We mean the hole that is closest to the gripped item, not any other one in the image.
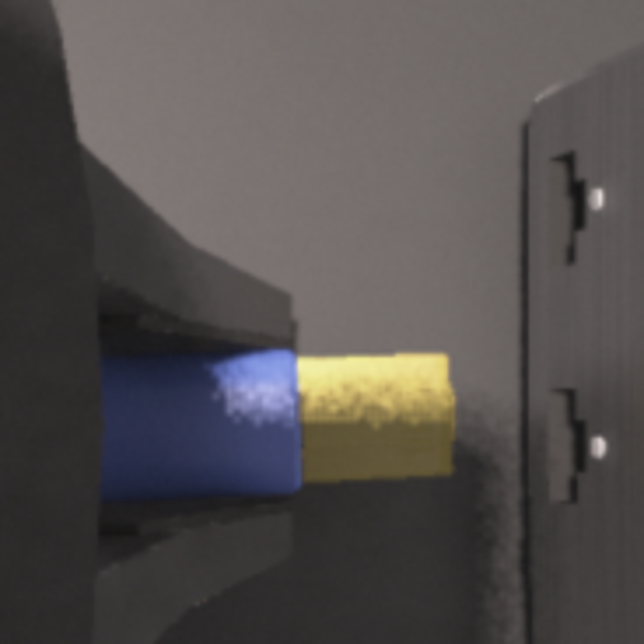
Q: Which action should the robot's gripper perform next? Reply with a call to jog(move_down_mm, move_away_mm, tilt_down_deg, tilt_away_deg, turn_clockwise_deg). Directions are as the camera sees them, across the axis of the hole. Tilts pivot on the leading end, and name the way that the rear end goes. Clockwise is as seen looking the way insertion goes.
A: jog(3.3, 0.8, -2, -9, 0)

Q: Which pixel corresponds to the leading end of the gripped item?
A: (444, 414)

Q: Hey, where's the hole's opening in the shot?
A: (562, 445)

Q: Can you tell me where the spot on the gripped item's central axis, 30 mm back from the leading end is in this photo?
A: (141, 427)

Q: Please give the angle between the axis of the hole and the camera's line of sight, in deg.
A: 65 deg

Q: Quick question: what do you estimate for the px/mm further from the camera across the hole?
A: 4.1

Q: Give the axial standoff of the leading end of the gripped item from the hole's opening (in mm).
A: 13.4 mm

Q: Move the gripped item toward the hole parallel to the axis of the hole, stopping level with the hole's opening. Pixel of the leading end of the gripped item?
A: (564, 413)
